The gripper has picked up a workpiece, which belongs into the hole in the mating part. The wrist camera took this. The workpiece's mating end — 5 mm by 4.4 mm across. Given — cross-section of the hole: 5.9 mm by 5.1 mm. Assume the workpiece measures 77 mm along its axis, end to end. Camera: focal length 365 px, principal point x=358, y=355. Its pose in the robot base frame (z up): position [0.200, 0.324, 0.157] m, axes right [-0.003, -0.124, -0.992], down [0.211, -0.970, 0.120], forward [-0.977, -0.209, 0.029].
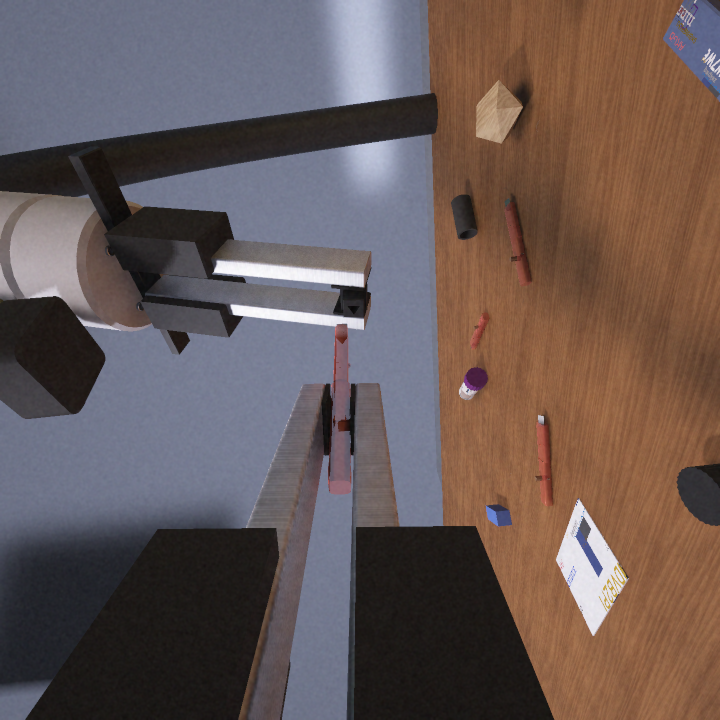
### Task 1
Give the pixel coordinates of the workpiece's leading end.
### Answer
x=342, y=325

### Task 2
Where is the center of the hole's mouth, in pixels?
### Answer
x=353, y=309

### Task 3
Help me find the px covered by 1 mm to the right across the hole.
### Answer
2.1

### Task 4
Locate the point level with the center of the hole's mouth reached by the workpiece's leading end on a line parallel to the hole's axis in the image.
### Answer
x=342, y=312

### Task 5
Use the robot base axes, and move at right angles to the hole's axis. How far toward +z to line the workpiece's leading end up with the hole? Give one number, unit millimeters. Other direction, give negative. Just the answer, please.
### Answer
-5

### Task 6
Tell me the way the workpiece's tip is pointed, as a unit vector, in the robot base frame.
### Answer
[-0.84, 0.54, -0.04]

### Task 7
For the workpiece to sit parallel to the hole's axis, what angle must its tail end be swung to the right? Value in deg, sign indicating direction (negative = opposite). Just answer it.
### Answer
-1

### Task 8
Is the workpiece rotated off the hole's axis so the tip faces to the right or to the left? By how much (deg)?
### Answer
1° left

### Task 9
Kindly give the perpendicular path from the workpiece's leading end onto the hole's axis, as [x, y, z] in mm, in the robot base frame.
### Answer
[1.2, 1.3, -5.5]

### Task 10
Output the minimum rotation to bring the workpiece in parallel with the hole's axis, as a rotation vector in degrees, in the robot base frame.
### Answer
[-1, -1, 0]

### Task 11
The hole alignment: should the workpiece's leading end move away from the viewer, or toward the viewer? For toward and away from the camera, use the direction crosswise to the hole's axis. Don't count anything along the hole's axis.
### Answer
toward

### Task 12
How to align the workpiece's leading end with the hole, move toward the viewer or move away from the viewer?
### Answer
toward

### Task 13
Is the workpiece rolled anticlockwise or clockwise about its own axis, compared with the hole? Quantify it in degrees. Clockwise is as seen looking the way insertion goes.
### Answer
Hard to tell from this view: probably between 13° clockwise and 15° anticlockwise. I'd look again from closer, or from another side.
